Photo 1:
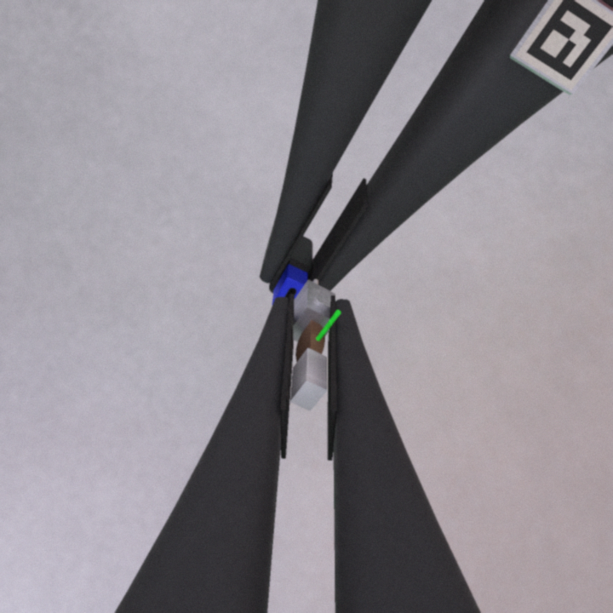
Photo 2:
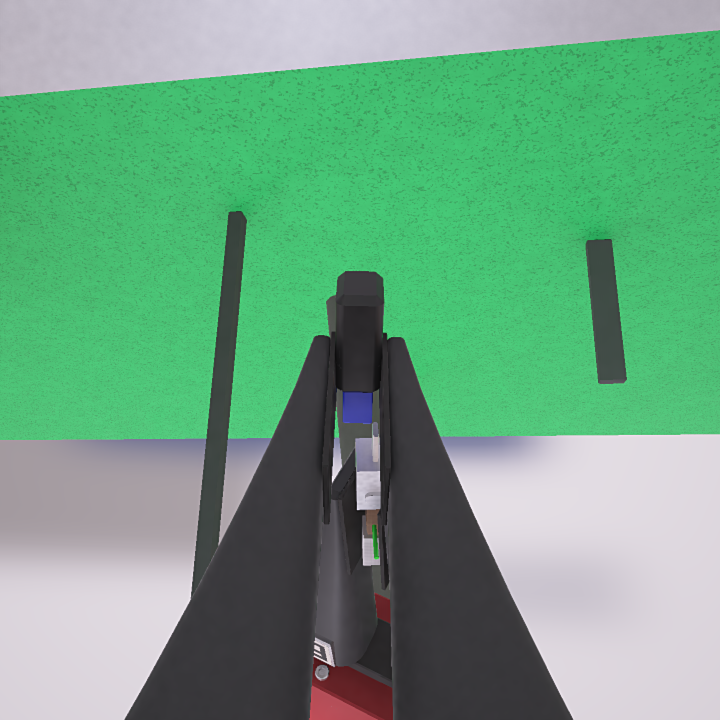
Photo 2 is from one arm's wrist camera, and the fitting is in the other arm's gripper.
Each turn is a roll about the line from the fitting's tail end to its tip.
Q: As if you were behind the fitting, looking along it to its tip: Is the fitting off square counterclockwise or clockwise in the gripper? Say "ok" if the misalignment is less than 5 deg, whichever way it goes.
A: clockwise
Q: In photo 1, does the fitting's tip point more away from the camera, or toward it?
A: away
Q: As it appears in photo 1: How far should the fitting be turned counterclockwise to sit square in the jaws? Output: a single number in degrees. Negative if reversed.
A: +29
